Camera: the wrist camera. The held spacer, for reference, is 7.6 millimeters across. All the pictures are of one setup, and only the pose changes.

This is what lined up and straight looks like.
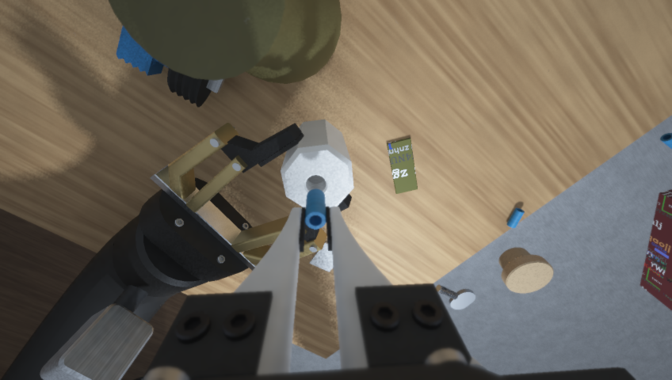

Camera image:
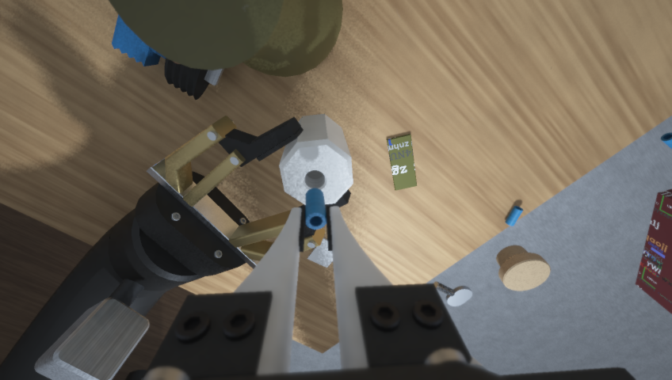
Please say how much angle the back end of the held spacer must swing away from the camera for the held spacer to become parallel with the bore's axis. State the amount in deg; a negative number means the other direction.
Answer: -1.5

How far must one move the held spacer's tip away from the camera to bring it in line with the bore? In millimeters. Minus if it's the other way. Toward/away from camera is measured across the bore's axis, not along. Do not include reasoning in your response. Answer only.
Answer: -2.0

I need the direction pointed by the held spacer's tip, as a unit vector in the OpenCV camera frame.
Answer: [-0.10, -0.48, 0.87]

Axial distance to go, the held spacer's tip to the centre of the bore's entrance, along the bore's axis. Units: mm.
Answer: 10.9 mm
